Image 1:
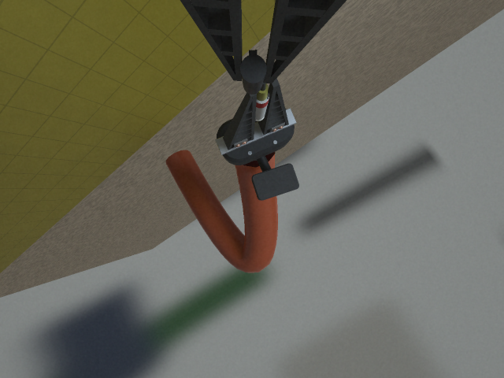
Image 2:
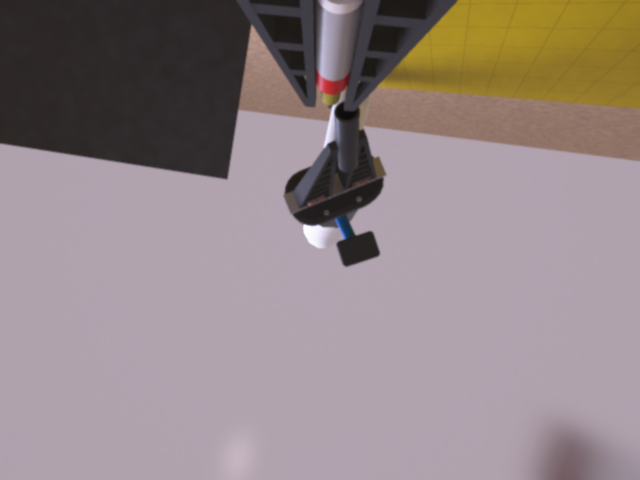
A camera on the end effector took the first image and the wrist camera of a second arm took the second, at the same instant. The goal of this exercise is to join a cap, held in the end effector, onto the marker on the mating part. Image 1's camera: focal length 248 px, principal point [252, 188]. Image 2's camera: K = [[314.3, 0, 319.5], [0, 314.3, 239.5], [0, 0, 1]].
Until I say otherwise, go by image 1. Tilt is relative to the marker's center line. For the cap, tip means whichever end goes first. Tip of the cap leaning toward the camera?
No
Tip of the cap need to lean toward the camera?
Yes
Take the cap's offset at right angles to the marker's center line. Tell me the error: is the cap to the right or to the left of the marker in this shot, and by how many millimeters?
To the left, 7 millimeters
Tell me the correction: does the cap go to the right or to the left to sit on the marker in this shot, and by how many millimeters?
To the right, 7 millimeters
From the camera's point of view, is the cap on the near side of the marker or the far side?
The near side.
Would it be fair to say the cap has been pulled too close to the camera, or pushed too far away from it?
pulled
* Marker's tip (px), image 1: [263, 82]
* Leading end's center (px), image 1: [252, 84]
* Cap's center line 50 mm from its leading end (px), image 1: [253, 68]
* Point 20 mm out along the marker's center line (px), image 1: [266, 67]
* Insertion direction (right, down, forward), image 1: [-0.03, 0.01, 1.00]
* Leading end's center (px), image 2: [346, 111]
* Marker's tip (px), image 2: [329, 105]
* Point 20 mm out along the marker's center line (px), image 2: [328, 122]
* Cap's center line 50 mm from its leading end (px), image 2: [347, 163]
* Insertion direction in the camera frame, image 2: [0.01, -0.03, -1.00]
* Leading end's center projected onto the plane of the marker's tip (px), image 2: [347, 107]
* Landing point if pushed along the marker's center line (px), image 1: [252, 86]
